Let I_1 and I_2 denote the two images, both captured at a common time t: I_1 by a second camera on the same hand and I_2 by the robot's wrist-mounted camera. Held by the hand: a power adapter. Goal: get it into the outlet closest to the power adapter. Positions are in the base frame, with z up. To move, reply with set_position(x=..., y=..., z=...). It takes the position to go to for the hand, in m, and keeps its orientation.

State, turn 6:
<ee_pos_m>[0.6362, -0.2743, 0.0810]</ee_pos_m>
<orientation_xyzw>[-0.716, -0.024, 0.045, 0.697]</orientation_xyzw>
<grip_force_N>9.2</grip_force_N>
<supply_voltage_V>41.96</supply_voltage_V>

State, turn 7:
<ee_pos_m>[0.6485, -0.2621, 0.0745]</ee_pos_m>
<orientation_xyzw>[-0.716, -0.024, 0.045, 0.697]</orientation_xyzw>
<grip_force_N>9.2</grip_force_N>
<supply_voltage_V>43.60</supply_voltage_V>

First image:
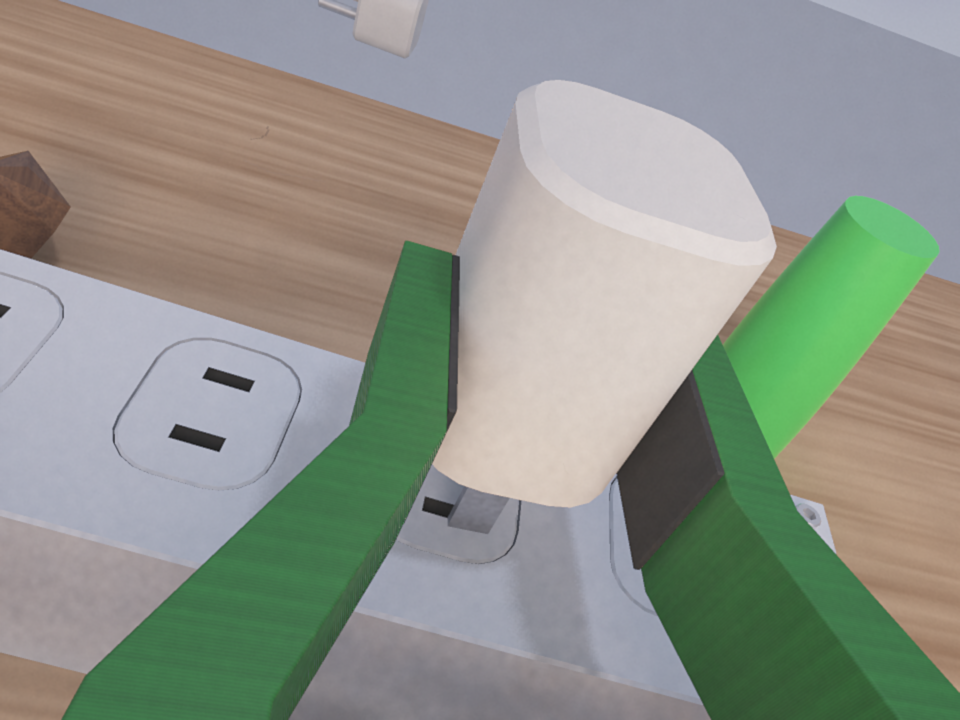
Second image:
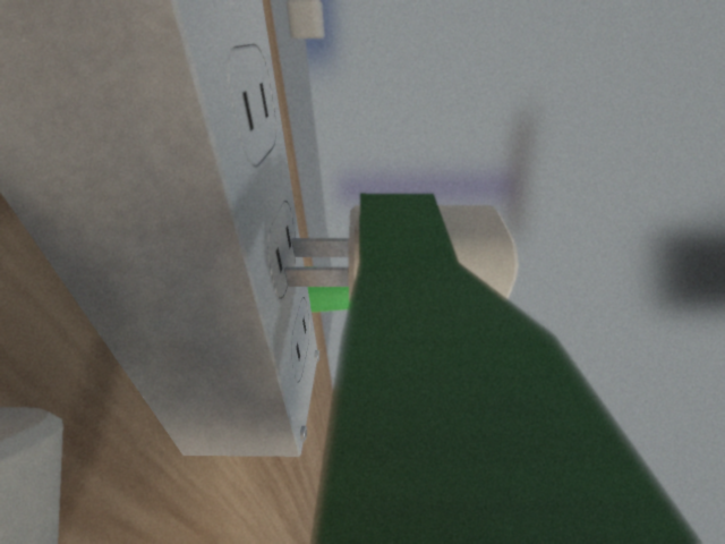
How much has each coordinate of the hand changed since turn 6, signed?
[0.0123, 0.0122, -0.0065]
